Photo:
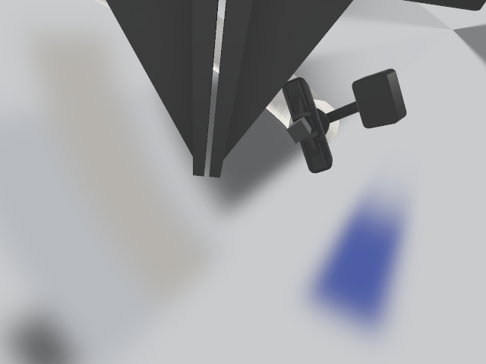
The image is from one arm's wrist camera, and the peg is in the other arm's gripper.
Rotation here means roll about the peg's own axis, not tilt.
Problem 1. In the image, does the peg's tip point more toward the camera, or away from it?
Toward
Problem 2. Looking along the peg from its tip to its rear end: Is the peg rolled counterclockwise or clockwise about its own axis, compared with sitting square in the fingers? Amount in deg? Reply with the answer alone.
Counterclockwise, 15 deg
